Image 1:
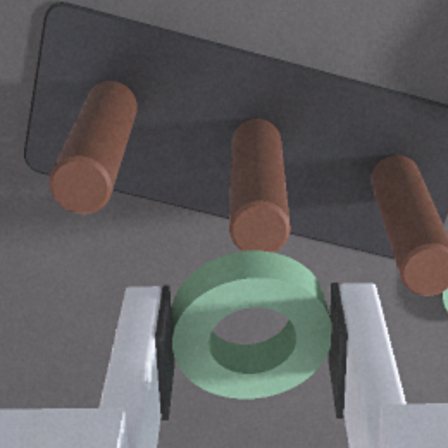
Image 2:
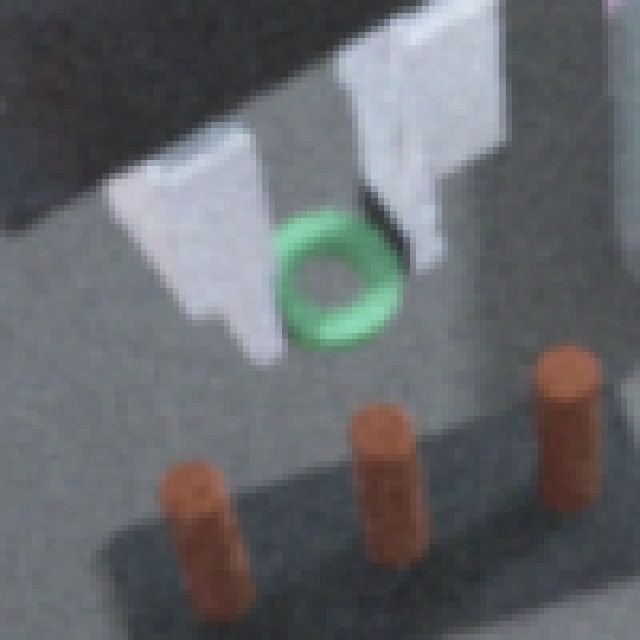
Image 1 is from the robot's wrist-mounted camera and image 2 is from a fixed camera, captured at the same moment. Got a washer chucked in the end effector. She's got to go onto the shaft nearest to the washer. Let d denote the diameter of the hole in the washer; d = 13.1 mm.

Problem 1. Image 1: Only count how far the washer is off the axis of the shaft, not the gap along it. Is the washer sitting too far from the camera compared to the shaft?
No
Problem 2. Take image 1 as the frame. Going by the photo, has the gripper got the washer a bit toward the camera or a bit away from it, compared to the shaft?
A bit toward the camera, 7.8 mm.
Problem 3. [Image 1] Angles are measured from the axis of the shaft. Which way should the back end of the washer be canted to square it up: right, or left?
It should be canted left.
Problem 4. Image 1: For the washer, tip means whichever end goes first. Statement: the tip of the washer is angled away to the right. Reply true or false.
false
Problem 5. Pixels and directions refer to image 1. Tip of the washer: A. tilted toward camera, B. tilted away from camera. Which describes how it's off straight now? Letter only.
A
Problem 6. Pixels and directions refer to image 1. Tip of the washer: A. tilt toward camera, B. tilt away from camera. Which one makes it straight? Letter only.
B
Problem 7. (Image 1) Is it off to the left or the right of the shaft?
left
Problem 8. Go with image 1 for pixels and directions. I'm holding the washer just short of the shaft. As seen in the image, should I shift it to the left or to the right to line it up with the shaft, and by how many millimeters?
To the right, 2.3 mm
